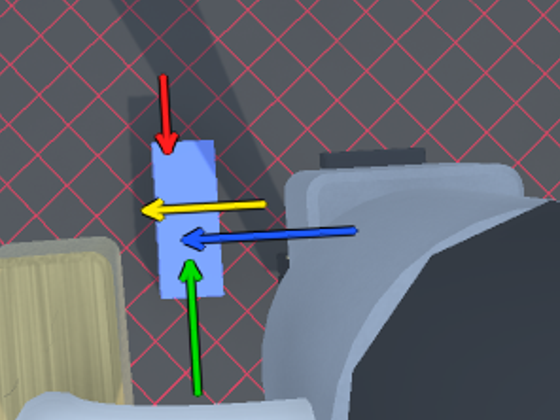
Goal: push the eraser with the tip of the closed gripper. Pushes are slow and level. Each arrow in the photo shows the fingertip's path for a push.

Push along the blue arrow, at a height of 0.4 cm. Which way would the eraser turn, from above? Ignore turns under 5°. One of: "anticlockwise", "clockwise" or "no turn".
clockwise

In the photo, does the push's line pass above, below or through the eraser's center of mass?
Below it
